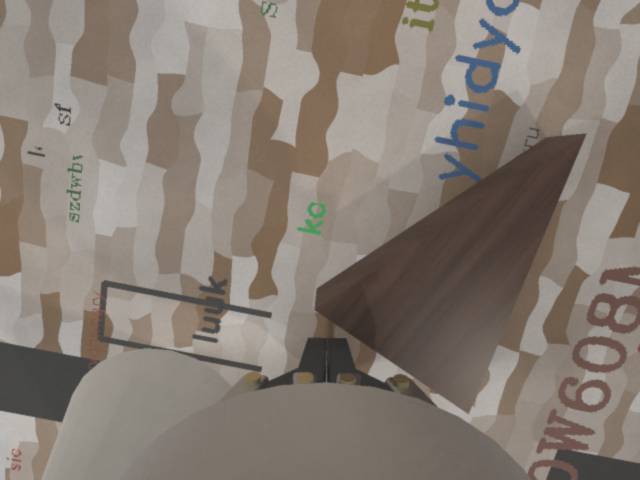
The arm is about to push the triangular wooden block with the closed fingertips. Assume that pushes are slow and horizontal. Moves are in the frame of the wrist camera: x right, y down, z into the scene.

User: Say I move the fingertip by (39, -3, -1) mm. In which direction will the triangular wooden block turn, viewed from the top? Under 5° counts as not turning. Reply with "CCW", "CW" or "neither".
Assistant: CCW
